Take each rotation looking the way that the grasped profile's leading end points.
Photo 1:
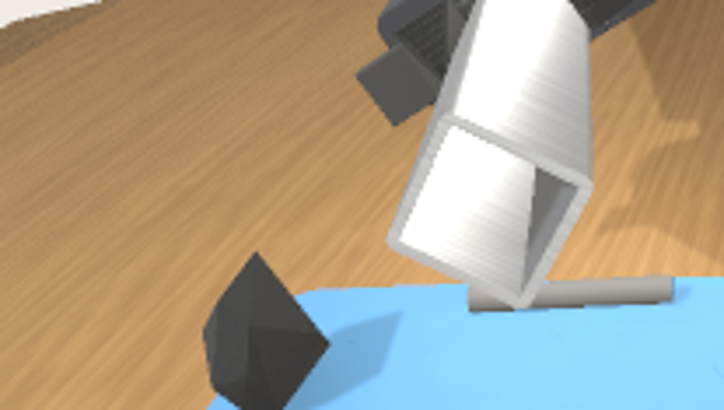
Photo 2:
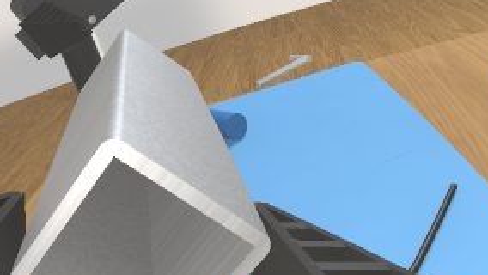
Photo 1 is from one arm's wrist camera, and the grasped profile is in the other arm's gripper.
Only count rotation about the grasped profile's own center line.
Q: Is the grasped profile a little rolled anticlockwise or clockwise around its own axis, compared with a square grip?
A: clockwise
